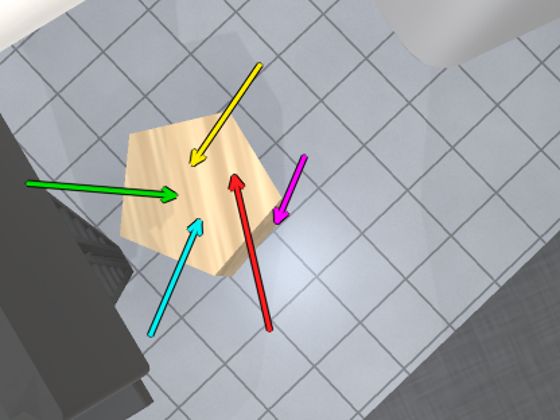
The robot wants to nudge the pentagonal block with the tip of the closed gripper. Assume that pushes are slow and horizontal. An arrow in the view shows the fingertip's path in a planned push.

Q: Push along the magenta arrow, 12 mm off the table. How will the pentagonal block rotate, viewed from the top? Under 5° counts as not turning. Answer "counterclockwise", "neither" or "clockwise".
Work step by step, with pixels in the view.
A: The push goes from (304, 156) to (277, 221).
In the view, it goes mostly down.
The center of mass is at (206, 200). Projected to the push's height, it's at (210, 203).
The push's line passes right of the center of mass.
Pushing down, right of the center of mass, turns it clockwise.
Answer: clockwise
